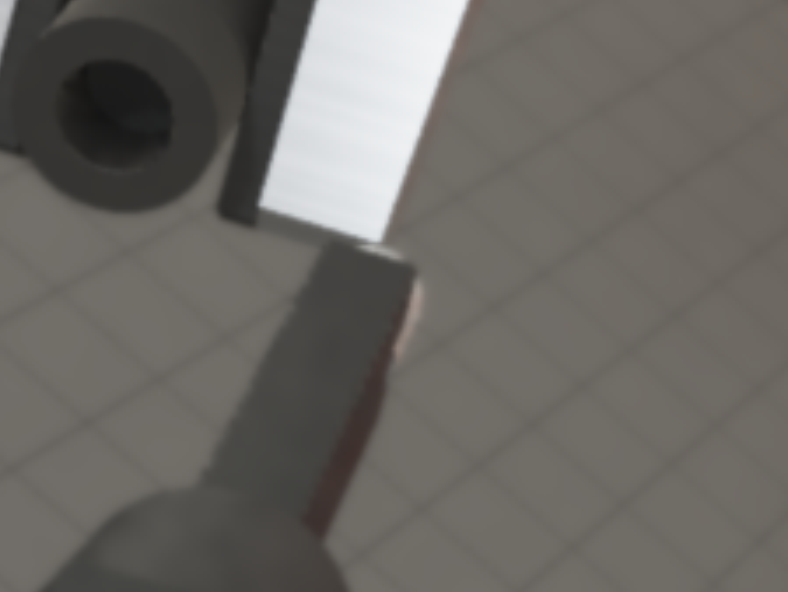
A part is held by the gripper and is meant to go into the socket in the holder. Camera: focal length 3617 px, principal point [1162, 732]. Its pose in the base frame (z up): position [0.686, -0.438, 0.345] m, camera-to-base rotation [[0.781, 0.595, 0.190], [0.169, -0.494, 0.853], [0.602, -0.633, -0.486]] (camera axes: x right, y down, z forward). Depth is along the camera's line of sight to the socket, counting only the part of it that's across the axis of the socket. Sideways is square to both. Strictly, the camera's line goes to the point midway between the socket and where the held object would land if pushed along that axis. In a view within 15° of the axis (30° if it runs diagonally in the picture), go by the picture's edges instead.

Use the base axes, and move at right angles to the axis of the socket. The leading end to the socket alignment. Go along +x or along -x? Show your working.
Move right ≈ -16.3 mm, along [0.99, 0.13, 0.03]
Move farther from the camera ≈ 3.3 mm, along [0.05, -0.15, -0.99]
x: -16.3 × 0.99 + 3.3 × 0.05 = -16.0 mm
Answer: -x

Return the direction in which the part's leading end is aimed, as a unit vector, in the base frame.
[-0.12, 0.98, -0.16]

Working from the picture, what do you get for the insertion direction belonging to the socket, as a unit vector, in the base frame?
[-0.12, 0.98, -0.16]

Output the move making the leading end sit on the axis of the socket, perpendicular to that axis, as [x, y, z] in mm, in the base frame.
[-16.0, -2.6, -3.8]

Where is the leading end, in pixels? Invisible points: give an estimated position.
[374, 286]

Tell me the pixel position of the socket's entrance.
[114, 116]

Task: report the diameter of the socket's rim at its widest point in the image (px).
120 px

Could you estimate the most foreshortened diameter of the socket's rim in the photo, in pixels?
105 px

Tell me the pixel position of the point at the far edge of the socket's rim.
[87, 161]

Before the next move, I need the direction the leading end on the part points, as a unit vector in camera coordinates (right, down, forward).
[-0.02, -0.46, 0.89]

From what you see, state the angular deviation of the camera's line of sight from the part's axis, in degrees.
23°

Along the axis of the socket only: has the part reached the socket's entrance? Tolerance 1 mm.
No

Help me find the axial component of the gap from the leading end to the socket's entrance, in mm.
9.0 mm

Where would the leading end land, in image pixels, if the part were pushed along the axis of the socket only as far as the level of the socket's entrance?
[401, 230]

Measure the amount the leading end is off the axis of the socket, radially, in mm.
16.7 mm
